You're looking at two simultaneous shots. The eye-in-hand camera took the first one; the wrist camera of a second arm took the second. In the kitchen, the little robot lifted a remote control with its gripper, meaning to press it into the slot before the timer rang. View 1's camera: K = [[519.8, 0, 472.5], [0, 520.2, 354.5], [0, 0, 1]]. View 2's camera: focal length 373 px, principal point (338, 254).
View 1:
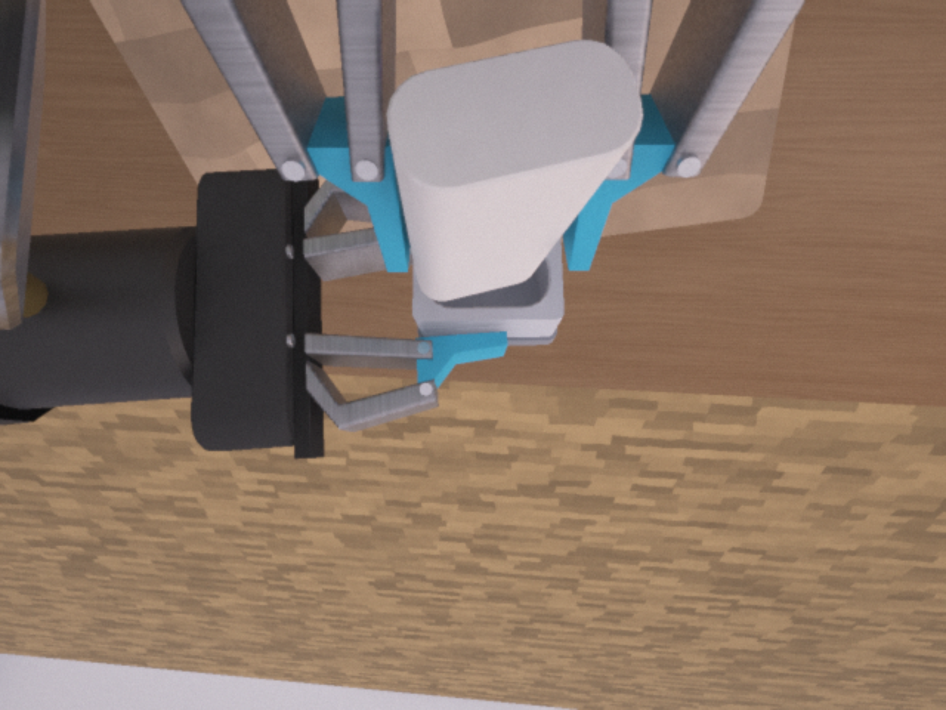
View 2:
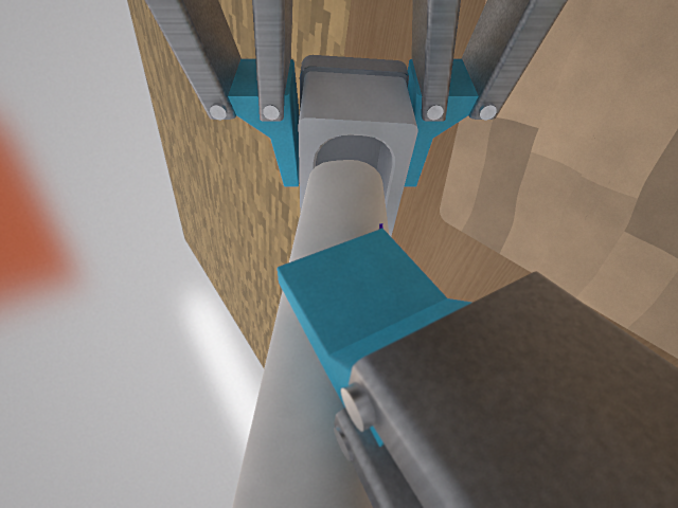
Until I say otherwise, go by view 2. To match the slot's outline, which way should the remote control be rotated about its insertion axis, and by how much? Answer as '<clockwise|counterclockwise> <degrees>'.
clockwise 14
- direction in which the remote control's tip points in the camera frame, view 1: [-0.06, 0.08, 0.99]
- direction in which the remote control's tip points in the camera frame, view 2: [0.11, -0.81, 0.58]
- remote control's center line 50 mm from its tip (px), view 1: (490, 209)
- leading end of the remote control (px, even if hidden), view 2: (352, 213)
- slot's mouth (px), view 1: (487, 275)

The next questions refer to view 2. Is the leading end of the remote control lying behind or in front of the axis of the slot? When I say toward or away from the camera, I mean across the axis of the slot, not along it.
in front

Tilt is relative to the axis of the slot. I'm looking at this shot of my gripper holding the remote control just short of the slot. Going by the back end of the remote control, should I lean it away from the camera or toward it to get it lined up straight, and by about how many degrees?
Toward the camera, 4°
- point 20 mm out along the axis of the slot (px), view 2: (352, 242)
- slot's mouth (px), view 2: (350, 196)
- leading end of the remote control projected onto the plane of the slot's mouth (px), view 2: (351, 186)
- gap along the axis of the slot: 12 mm
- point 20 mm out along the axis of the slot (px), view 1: (488, 253)

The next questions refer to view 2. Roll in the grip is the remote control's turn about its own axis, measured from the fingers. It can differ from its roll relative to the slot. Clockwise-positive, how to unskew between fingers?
+14°

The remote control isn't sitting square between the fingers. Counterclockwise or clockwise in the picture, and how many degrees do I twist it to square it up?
Clockwise, 14°
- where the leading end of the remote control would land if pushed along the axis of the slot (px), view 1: (476, 275)
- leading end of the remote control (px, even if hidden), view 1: (475, 263)
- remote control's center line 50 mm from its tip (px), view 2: (331, 385)

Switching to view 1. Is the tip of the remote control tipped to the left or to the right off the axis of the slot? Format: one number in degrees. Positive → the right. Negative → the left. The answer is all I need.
-5

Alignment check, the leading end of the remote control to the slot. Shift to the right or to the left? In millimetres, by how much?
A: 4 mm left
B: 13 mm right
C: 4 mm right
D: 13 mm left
C

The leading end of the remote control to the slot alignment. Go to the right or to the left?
right
